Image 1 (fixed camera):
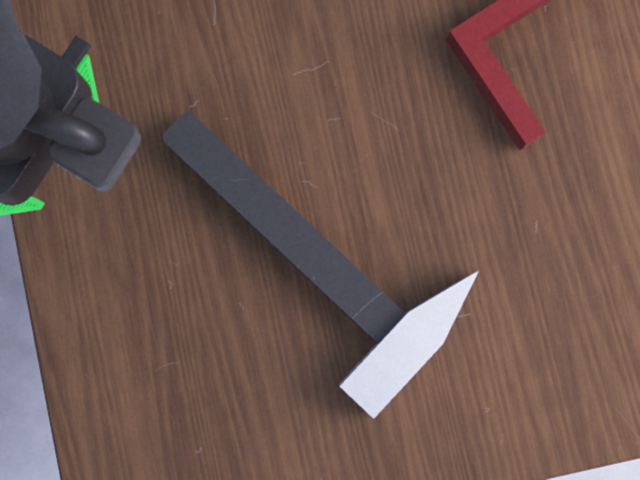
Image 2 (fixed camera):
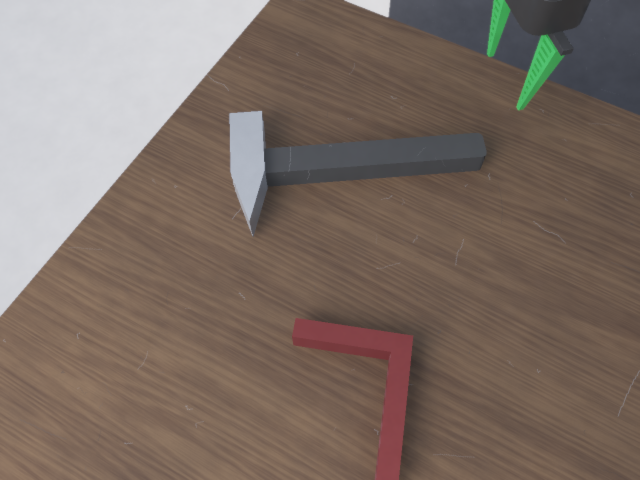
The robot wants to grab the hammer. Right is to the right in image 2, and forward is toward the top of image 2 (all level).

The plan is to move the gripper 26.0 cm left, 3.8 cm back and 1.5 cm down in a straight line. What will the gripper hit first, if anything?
The hammer
